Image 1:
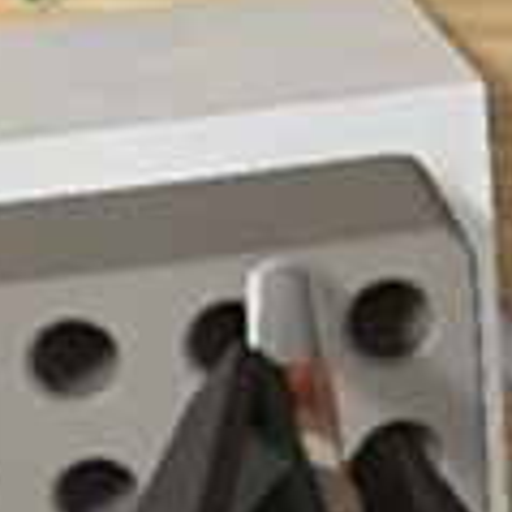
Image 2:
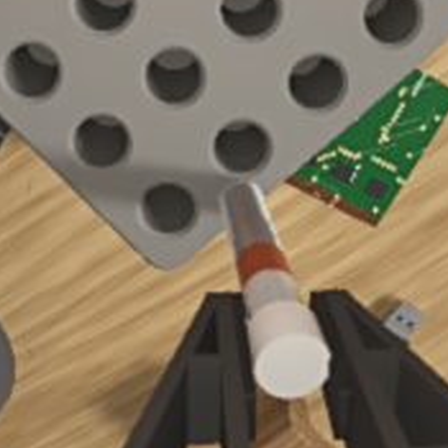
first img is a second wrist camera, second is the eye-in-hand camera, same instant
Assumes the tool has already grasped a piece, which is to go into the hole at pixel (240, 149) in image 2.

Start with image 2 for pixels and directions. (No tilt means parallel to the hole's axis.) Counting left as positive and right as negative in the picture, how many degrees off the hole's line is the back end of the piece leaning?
-3°

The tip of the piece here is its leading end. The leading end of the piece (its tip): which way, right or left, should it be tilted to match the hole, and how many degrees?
Right, 3°

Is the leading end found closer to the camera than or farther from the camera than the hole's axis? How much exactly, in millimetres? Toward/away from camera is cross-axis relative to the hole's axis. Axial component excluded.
10.1 mm farther

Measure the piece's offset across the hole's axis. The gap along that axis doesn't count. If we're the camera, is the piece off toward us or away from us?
away from us

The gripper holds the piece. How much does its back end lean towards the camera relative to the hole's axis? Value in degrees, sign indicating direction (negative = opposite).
1

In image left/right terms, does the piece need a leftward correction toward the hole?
No

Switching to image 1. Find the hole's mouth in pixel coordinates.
(233, 344)

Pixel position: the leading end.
(283, 287)

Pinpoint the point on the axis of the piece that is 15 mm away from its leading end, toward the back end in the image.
(287, 334)

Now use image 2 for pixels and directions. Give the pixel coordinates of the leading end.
(239, 197)

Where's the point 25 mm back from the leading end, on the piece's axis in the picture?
(255, 247)

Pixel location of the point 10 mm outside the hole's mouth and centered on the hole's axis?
(244, 165)

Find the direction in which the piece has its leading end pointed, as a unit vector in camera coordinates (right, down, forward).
[-0.06, -0.23, 0.97]

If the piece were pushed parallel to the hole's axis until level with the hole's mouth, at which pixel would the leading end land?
(239, 195)

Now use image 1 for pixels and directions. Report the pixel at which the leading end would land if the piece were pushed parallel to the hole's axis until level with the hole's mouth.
(282, 283)

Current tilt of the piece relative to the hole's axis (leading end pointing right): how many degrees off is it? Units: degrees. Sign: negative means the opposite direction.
3
